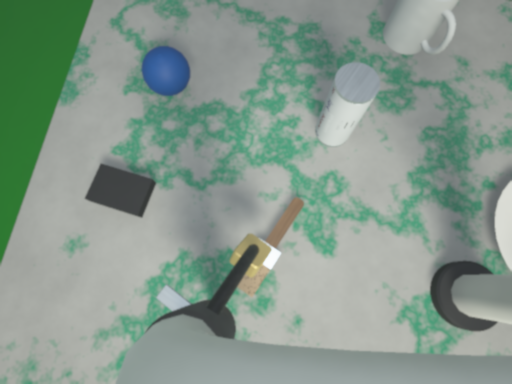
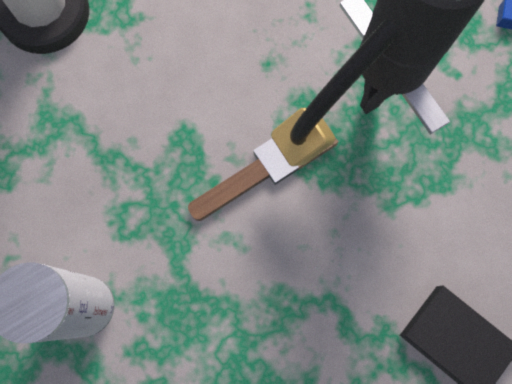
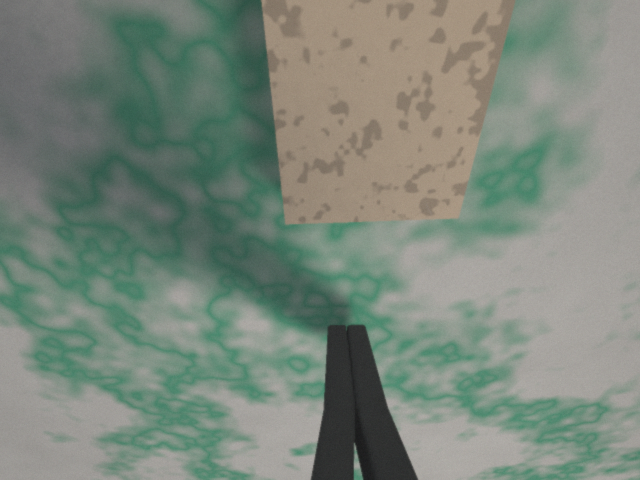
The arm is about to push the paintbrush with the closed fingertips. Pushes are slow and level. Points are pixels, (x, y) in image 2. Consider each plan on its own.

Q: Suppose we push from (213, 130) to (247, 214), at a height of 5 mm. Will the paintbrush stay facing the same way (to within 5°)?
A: No.

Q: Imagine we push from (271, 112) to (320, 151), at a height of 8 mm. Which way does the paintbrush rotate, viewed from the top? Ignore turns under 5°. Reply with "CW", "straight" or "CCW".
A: CW

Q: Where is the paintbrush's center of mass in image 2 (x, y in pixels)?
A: (268, 165)

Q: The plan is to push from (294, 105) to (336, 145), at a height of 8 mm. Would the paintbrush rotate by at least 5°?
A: Yes

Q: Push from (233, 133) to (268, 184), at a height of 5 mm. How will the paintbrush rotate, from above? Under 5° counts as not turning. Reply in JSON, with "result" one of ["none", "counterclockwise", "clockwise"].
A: {"result": "counterclockwise"}

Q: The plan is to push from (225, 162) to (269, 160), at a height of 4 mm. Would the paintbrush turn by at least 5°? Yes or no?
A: No

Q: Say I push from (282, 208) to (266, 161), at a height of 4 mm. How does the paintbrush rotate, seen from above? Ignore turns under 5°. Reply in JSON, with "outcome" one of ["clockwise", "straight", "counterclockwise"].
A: {"outcome": "straight"}

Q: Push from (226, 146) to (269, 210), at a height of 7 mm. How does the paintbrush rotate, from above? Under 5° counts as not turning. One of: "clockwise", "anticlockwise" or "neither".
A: anticlockwise

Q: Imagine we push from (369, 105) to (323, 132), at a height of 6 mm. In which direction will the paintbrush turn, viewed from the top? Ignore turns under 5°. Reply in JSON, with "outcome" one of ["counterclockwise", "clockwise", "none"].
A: {"outcome": "none"}
